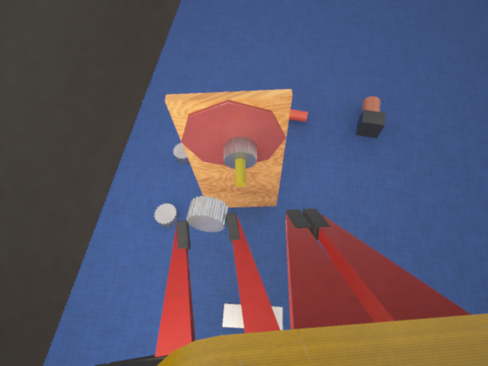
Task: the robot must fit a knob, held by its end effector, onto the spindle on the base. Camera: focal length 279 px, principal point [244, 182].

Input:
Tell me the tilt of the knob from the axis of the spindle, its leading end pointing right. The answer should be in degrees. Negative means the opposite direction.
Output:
9
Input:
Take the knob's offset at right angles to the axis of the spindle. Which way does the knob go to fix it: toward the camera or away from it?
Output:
Away from the camera, 2.6 mm.
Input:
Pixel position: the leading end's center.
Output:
[209, 205]
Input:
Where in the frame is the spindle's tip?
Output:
[240, 184]
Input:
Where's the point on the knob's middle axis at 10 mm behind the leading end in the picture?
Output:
[206, 218]
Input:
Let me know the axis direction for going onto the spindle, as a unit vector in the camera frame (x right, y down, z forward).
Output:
[-0.01, -0.88, 0.47]
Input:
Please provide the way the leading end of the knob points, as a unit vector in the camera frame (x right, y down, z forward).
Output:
[0.13, -0.83, 0.55]
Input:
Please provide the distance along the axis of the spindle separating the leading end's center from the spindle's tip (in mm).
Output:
18.7
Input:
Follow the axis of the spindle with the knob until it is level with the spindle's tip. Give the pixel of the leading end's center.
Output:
[210, 182]
